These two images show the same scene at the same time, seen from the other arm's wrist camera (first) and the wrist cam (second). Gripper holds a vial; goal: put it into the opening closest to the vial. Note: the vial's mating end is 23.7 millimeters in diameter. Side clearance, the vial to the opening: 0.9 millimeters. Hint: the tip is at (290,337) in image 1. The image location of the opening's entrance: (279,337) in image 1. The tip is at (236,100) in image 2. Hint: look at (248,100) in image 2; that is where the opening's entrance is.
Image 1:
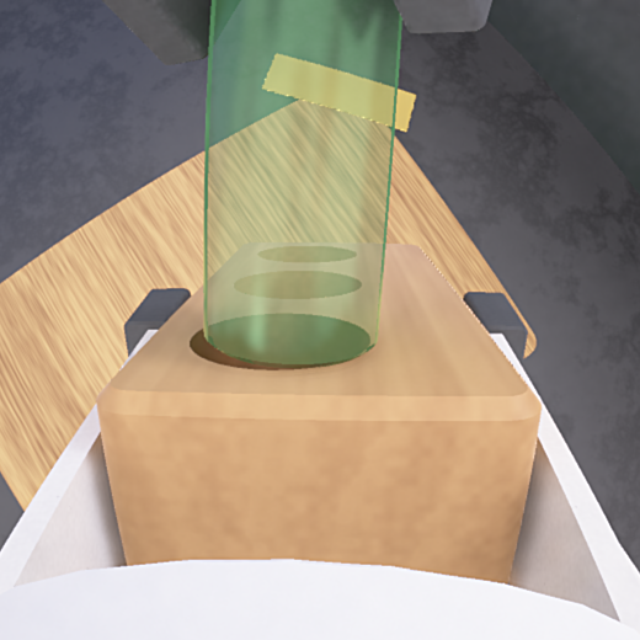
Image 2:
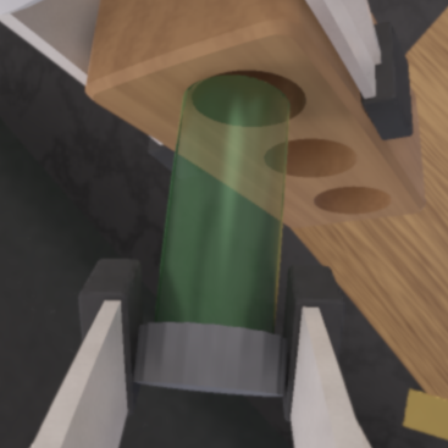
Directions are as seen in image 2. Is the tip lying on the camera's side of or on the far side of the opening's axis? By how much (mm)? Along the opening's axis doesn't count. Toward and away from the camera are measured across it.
1.2 mm to the camera's side

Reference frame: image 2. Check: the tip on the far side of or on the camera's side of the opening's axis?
Camera's side

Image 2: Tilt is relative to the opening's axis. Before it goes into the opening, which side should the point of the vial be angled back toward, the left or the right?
It should be angled back toward the left.

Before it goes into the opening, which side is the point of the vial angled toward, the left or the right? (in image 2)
It's angled toward the right.

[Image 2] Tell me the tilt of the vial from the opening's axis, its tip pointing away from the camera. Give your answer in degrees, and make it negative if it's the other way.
0

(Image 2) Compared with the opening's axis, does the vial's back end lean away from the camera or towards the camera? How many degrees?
0°
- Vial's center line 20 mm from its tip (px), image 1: (297,190)
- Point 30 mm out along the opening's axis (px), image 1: (278,120)
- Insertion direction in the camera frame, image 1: [-0.01, 0.94, 0.33]
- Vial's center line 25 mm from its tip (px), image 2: (226,204)
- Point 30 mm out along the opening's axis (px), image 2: (245,227)
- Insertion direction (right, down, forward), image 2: [0.03, -0.99, 0.16]
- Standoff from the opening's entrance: 0.8 mm
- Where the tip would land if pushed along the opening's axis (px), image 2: (236,97)
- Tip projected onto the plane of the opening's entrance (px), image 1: (291,343)

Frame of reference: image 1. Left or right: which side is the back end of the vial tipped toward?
Right

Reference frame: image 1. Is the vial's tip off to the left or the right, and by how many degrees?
The left, 3°
